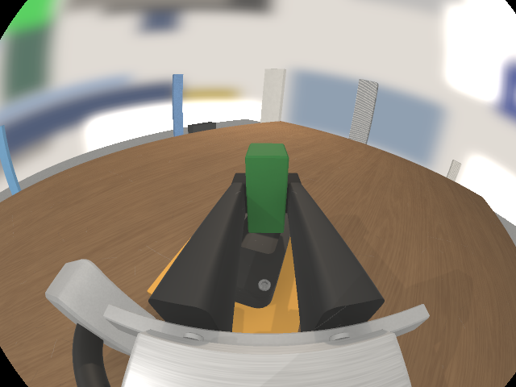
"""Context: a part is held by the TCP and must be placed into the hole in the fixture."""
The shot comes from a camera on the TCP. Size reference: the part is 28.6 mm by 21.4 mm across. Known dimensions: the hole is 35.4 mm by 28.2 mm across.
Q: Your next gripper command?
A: Tilt the part's back end 4 degrees to the right, pivoting on its lower end. Roll it 15 degrees clockwise, as seen from its back end. Move the part 4 mm to the left. Then guide it straight in.

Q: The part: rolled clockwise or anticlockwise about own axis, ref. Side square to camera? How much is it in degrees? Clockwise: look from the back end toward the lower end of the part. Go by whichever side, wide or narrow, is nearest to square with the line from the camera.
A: 0 degrees

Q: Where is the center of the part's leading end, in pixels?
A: (266, 220)

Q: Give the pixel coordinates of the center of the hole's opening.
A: (259, 232)

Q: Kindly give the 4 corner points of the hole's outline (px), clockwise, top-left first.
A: (248, 213), (284, 221), (273, 255), (230, 243)

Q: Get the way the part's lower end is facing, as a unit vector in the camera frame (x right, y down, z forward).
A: [-0.01, 0.88, 0.47]

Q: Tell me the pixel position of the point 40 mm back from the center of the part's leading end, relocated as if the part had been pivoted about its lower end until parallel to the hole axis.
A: (272, 162)

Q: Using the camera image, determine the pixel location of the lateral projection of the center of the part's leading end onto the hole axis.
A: (260, 219)

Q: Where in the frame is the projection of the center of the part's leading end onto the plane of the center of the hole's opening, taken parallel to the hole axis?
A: (264, 232)
